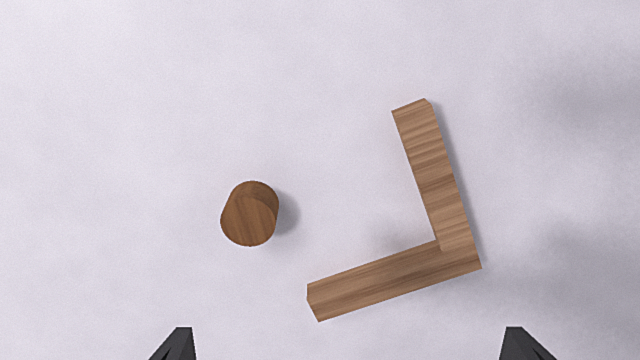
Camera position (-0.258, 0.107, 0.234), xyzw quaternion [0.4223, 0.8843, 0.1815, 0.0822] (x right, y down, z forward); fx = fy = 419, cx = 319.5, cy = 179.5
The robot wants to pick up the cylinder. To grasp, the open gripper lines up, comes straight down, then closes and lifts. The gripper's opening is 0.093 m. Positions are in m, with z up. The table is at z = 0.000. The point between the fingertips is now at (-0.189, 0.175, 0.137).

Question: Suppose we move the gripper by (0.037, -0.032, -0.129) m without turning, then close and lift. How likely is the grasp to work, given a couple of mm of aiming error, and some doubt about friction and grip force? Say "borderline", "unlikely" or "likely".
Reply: likely

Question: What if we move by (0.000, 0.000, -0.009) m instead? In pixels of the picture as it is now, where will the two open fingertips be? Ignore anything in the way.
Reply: (201, 326) and (489, 325)

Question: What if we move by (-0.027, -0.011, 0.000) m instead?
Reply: (212, 269) and (547, 269)
